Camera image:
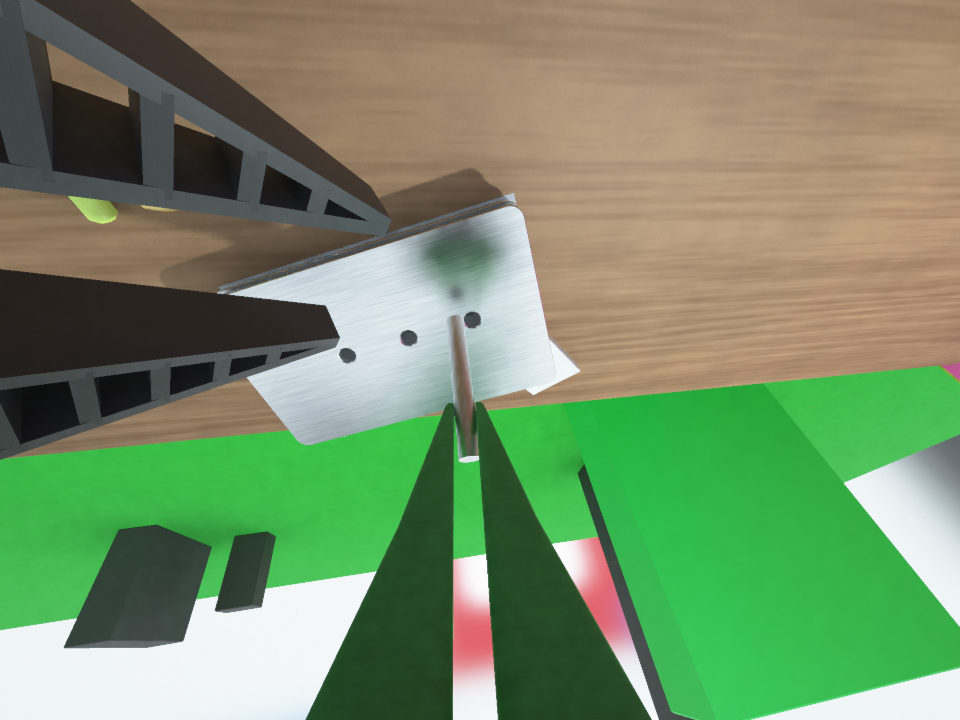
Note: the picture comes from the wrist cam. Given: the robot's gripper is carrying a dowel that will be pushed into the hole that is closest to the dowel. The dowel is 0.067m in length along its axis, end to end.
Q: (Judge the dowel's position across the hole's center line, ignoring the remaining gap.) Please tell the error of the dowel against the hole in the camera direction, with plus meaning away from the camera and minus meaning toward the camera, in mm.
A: -8.3 mm
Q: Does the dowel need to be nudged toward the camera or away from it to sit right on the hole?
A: Away from it
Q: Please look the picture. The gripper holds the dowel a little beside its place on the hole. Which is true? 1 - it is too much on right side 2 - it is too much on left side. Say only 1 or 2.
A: 2
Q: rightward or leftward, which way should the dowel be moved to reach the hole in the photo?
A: rightward
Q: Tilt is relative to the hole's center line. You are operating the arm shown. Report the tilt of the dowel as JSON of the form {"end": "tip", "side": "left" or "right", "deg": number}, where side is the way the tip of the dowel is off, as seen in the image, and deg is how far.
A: {"end": "tip", "side": "left", "deg": 3.5}
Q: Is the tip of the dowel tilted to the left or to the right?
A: The tip is tilted to the left.
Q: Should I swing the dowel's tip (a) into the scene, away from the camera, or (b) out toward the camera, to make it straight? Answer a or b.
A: a
